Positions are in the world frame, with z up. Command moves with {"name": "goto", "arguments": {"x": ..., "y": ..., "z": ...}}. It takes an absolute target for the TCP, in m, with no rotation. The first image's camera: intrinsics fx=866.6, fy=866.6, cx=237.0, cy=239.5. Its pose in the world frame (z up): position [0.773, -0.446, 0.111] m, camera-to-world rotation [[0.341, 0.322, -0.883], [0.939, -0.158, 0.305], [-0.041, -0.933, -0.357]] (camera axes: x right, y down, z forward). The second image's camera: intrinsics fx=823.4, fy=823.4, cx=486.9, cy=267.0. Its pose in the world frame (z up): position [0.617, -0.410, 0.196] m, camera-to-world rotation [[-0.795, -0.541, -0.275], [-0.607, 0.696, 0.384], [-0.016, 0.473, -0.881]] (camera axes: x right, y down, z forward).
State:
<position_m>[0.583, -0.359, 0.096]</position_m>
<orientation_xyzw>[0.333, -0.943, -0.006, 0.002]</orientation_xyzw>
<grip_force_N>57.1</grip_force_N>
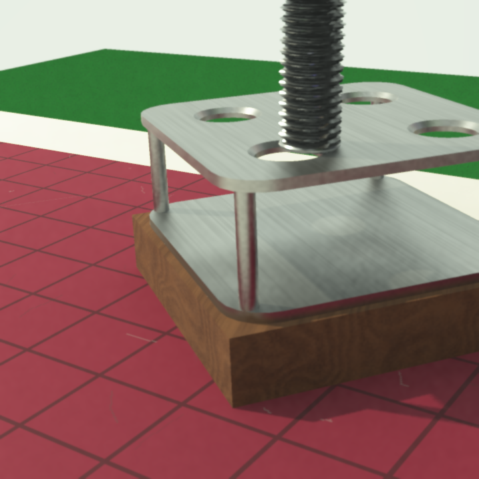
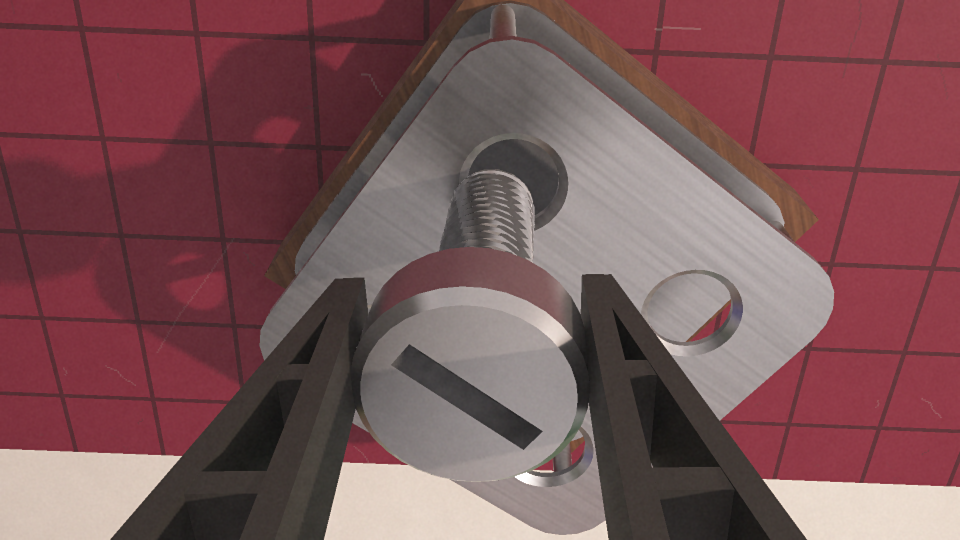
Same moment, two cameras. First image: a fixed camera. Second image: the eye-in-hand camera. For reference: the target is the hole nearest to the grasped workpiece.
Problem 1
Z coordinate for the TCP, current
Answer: 0.096 m

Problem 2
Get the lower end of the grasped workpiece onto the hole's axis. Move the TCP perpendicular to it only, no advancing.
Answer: {"name": "goto", "arguments": {"x": 0.582, "y": -0.365, "z": 0.096}}
